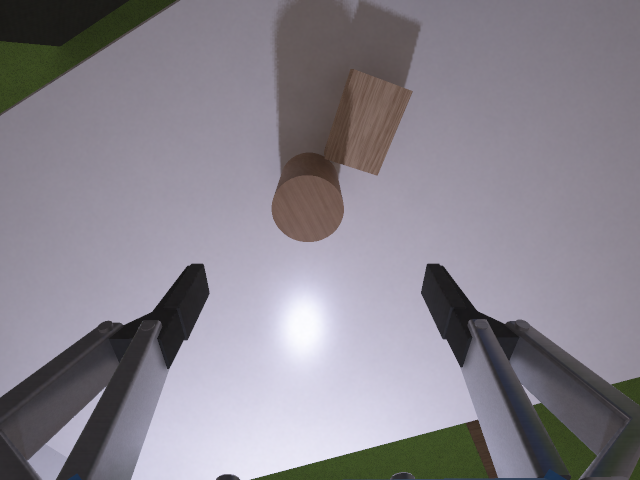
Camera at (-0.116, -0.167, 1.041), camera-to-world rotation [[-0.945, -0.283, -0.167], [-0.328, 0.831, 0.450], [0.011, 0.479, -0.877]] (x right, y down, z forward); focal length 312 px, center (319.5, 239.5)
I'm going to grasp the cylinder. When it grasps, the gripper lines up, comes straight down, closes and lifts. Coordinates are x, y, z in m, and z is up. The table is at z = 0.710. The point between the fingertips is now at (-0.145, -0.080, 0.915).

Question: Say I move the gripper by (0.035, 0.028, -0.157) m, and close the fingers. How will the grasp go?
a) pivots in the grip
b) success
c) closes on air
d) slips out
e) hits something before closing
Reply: e

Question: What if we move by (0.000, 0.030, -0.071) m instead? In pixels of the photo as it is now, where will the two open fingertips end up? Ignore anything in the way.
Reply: (229, 254) and (374, 254)

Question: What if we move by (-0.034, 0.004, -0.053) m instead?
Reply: (281, 249) and (441, 249)
